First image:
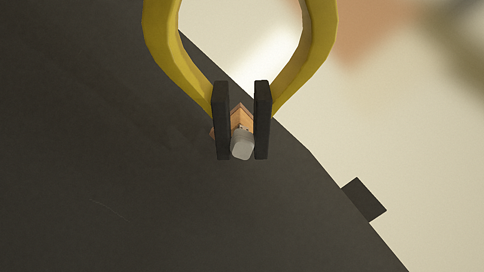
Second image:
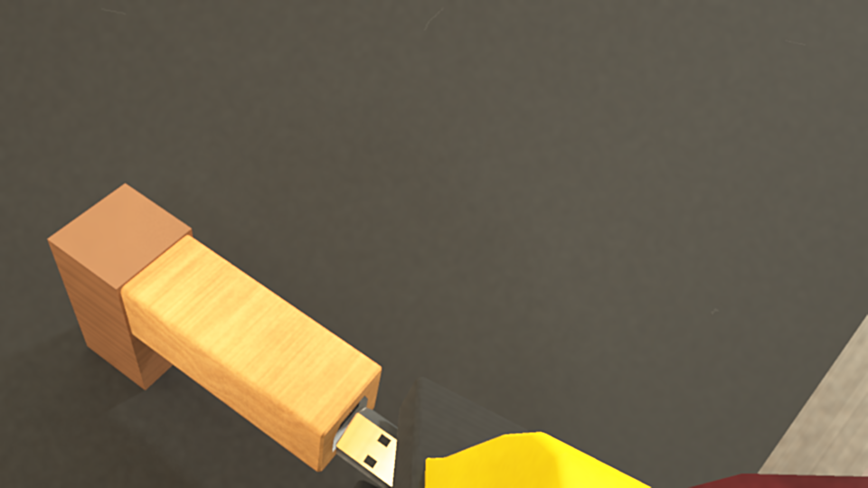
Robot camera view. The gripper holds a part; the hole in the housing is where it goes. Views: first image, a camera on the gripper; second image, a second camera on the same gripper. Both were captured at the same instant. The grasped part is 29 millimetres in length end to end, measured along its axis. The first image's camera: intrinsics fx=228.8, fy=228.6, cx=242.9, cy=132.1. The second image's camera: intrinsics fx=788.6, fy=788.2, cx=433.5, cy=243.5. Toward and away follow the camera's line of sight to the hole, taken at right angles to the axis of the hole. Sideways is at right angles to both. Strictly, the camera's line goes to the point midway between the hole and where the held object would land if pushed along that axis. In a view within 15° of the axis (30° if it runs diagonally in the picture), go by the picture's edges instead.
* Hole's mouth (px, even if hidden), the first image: [239, 138]
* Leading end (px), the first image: [242, 131]
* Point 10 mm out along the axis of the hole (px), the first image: [239, 144]
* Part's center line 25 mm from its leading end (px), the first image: [242, 147]
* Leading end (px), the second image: [351, 429]
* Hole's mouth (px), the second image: [351, 420]
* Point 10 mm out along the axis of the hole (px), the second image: [402, 457]
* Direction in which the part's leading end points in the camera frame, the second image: [-0.82, -0.51, 0.25]
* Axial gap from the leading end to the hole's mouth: 0.0020 m
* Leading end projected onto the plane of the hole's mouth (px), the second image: [340, 422]
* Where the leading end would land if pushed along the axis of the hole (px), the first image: [242, 130]
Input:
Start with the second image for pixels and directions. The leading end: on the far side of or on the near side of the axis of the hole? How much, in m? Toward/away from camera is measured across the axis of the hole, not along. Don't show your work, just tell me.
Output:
Near side, 0.0053 m
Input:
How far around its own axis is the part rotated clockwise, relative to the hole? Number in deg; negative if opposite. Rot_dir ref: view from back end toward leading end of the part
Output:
-27
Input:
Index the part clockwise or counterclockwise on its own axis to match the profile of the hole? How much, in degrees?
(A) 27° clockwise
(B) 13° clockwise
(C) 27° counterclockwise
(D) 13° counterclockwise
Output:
A
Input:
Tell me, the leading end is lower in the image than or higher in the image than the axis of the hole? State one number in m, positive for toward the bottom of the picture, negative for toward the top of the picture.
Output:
0.0010
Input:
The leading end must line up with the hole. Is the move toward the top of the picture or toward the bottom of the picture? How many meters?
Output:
Up, 0.0010 m
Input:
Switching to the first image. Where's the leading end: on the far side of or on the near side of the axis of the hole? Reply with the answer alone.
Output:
Near side
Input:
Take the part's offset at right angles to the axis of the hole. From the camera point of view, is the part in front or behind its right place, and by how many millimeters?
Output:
In front, 5.2 mm
